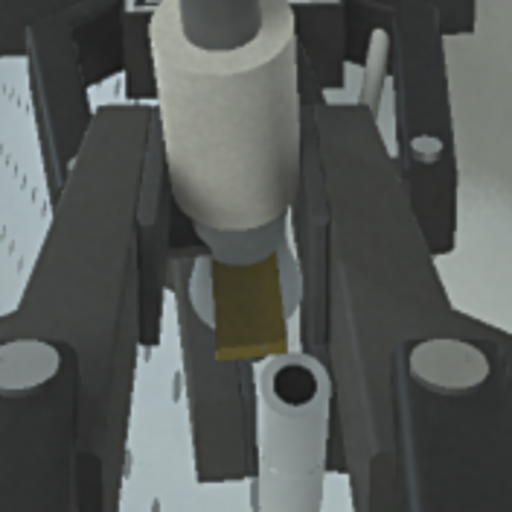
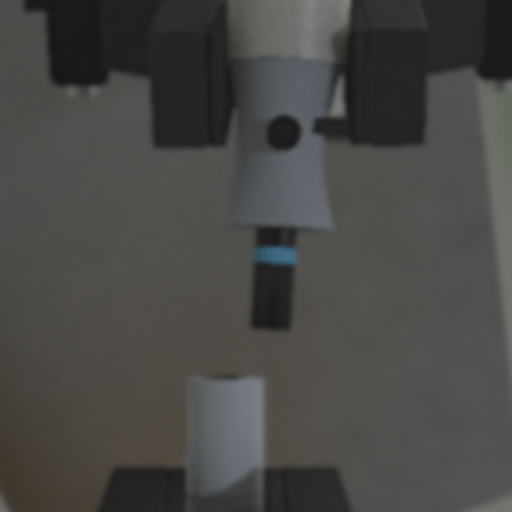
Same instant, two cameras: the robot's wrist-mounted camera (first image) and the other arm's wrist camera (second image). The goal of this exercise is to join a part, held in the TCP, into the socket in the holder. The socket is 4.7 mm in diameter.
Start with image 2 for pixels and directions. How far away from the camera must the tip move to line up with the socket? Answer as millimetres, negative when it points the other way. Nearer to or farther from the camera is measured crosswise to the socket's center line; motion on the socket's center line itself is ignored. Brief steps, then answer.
Image 2: tip at (270, 329), socket at (225, 378)
Image 1: tip at (252, 346), socket at (294, 384)
Let g be the gap along the axis, d the offset away from image 2's camera, and s the offset to the right in image 2
s ≈ 4.5 mm
In image 2 it looks 4.7 mm out along the axis: 1.0 g + 0.05 d = 4.7
In image 1 it looks 3.3 mm out along the axis: 0.52 g - 0.85 d - 0.11 s = 3.3
Solving: g = 4.8 mm, d = -1.5 mm
Answer: +1.5

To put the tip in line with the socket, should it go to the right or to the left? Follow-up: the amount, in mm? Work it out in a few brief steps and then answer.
Tip at (270, 329), socket at (225, 378)
Gap along the axis ≈ 4.8 mm
Pushed straight in, it lands at (270, 379)
Its miss has a component of 45.4 px to the right
Scale that way ≈ 10.18 px/mm
Offset = 45.4 / 10.18 = 4.5 mm
Answer: 4.5 mm left

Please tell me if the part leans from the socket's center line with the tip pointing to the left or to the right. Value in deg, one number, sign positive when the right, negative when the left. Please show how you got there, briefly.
Tip at (270, 329)
30 mm back along its center line: (287, 28)
If it were straight, that would be at (269, 29)
The difference has a component of 17.8 px to the right
At about 9.99 px/mm, that's 17.8 / 9.99 = 1.8 mm
Its tail end leans asin(1.8 / 30) = 3° that way, so its tip points to the left
Answer: -3
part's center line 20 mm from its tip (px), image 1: (240, 218)
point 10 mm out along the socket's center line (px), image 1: (297, 327)
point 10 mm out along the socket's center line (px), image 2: (225, 277)
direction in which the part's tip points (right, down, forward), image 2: [-0.06, 1.00, -0.07]
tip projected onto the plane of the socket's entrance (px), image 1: (251, 372)

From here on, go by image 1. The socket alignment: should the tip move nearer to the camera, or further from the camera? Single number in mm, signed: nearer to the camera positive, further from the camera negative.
+1.1

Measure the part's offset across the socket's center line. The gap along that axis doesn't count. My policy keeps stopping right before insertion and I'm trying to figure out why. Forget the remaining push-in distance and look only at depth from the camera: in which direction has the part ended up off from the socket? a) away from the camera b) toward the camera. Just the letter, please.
a
